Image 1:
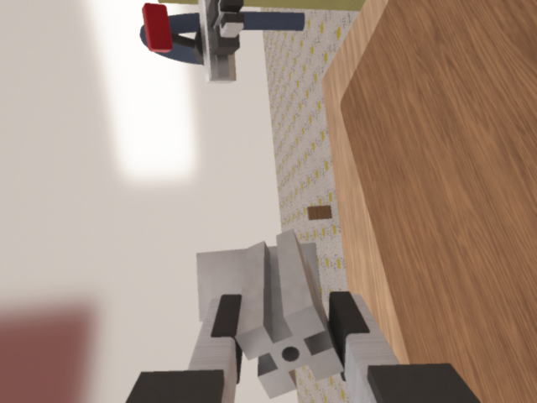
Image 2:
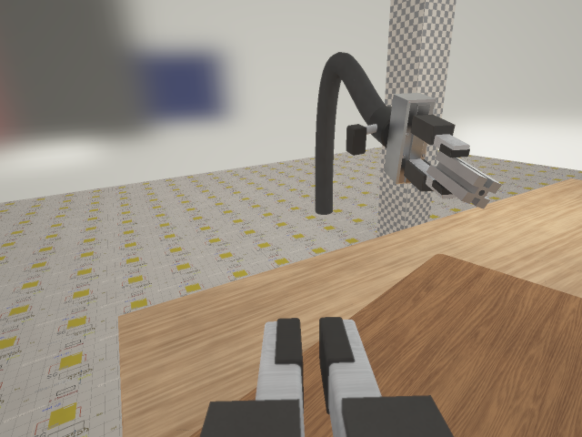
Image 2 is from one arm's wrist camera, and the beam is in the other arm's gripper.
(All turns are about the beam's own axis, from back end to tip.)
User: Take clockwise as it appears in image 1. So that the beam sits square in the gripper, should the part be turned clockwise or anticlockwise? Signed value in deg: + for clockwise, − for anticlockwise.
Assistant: 23
